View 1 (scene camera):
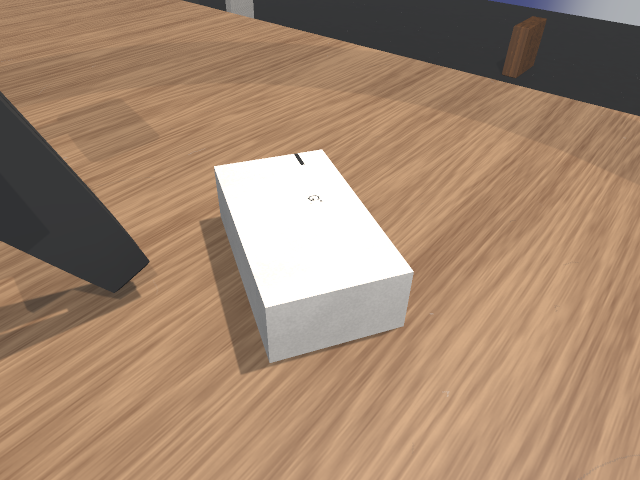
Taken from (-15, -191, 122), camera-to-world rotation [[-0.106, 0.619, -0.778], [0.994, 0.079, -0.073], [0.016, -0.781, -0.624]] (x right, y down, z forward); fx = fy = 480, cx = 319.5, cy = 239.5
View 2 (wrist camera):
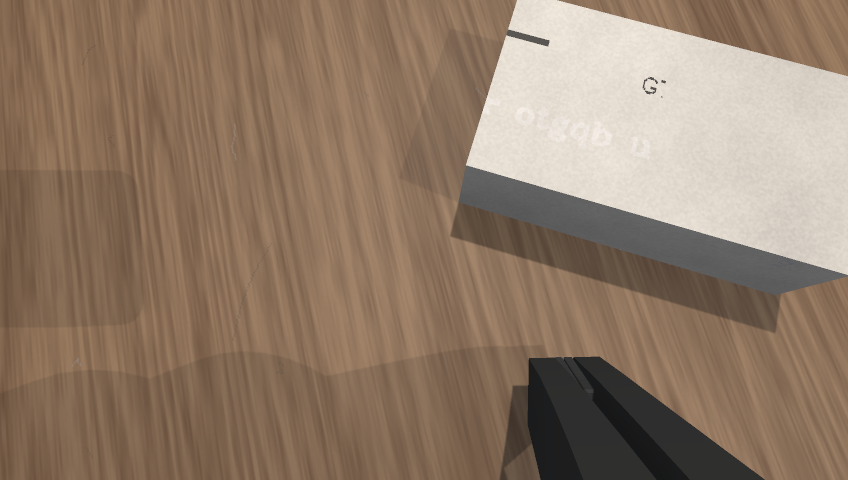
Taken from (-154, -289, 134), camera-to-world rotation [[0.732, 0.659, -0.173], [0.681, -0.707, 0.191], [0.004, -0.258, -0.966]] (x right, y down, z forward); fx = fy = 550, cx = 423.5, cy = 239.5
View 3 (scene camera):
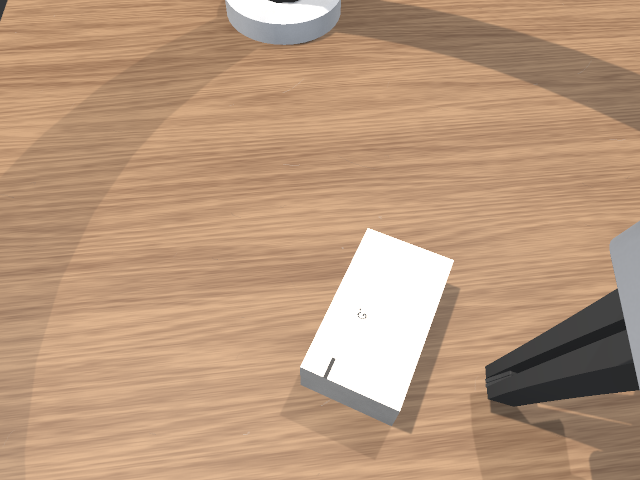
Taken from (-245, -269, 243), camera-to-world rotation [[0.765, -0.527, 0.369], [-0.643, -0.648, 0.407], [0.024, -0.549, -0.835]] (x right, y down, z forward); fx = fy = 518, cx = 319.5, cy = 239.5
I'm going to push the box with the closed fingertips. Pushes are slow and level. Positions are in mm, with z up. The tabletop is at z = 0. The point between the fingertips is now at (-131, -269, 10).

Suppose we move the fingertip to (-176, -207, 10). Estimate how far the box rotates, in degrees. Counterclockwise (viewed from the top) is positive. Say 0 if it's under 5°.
-45
